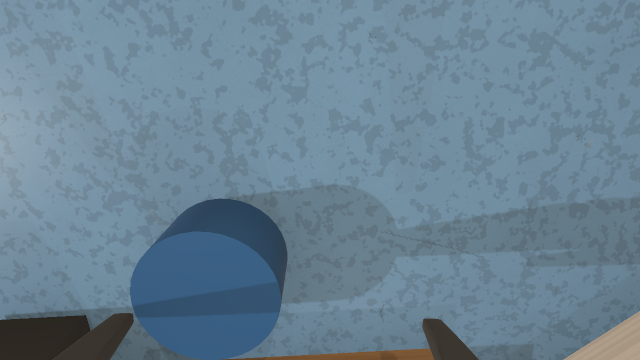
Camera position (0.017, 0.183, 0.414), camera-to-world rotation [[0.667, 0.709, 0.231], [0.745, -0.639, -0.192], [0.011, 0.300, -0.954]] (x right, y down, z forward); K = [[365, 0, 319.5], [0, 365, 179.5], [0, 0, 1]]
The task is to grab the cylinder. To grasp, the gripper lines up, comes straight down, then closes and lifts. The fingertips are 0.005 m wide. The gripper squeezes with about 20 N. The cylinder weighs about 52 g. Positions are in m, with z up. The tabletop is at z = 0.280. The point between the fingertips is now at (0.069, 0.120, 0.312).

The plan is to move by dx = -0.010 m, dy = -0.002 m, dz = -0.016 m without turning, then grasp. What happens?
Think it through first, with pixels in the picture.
Open fingertips: (130, 275) and (390, 280)
Their height above the table: 0.016 m
Way in: clear.
The fingers overlap it by 0.014 m from their tips.
Width at the pads: 0.049 m
Once gripped, the pads press on it head-on.
Weight: about 52 g
Center of mass: (217, 275), 0.000 m horizontally from the middle of where it's gripped
The pads can hold that.
Answer: It's held firmly, and lifts cleanly.
